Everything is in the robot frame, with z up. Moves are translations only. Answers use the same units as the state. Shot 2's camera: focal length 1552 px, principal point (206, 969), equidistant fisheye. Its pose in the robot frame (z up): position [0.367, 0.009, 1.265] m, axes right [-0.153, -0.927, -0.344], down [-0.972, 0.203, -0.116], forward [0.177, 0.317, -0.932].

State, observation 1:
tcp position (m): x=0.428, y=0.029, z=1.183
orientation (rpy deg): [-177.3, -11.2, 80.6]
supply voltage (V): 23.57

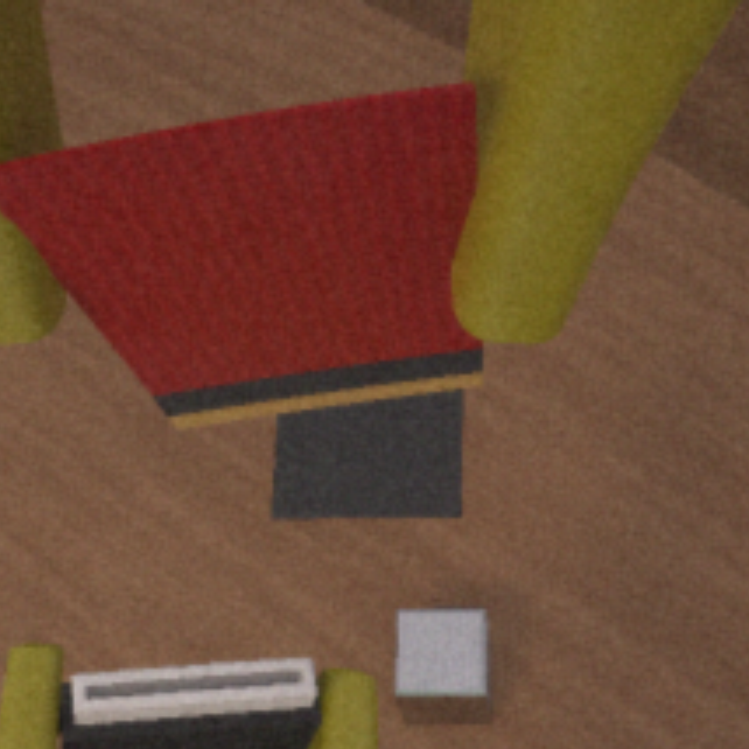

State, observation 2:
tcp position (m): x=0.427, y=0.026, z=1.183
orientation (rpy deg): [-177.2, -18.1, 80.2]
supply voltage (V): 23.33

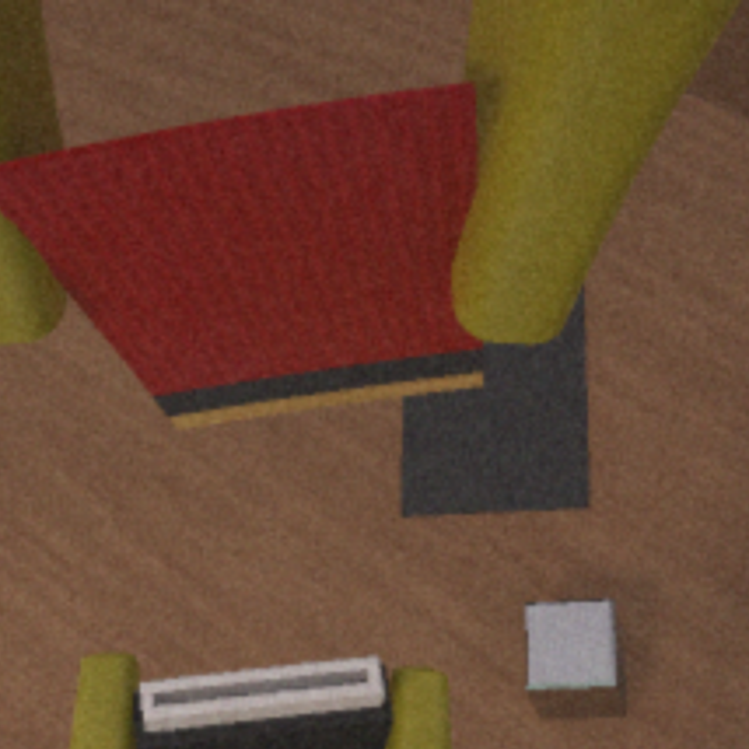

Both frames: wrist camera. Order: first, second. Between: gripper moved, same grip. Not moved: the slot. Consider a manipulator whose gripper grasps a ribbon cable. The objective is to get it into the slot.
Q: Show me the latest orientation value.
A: [-177.2, -18.1, 80.2]
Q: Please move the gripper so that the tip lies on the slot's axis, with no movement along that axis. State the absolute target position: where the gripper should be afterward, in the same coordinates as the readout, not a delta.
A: x=0.428, y=0.031, z=1.185
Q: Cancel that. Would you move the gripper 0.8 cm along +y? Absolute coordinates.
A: x=0.427, y=0.034, z=1.183
